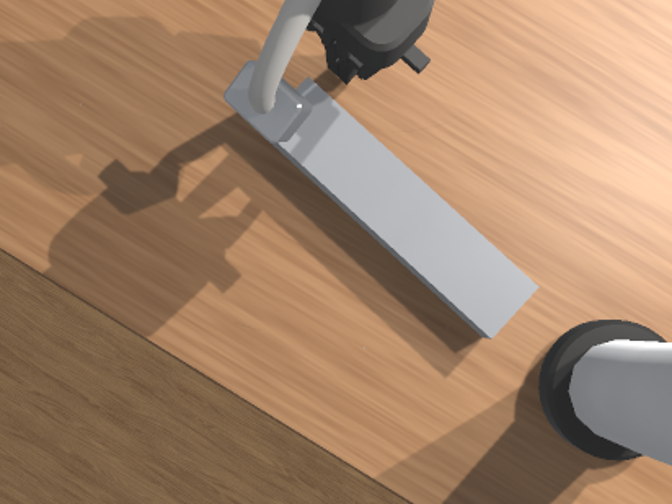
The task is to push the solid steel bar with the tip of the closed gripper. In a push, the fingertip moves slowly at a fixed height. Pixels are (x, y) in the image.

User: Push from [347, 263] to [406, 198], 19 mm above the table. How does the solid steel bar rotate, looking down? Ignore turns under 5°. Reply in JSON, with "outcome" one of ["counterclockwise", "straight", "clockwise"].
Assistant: {"outcome": "straight"}
